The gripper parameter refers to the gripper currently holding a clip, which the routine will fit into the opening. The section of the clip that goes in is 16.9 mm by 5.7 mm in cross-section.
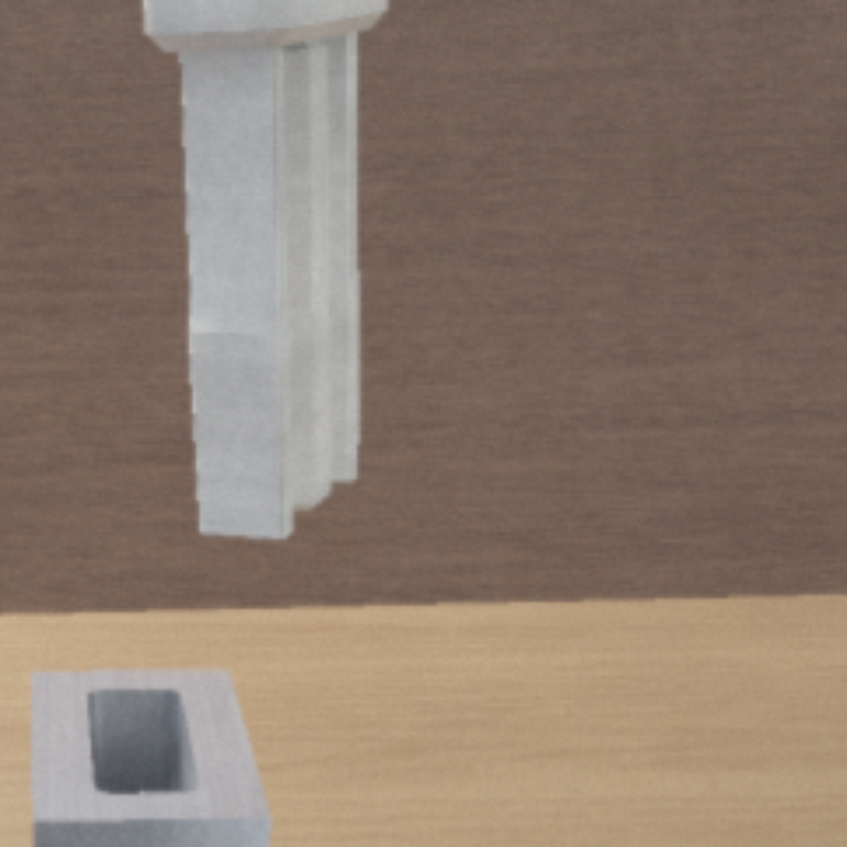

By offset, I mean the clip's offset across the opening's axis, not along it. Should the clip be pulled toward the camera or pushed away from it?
pulled
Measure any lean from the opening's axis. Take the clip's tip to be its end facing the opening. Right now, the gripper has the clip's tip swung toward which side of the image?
Right
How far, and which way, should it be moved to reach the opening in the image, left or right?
8.8 mm left
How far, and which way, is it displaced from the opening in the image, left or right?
8.8 mm right
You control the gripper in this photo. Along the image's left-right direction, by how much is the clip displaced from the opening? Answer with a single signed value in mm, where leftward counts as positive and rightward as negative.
-8.8 mm
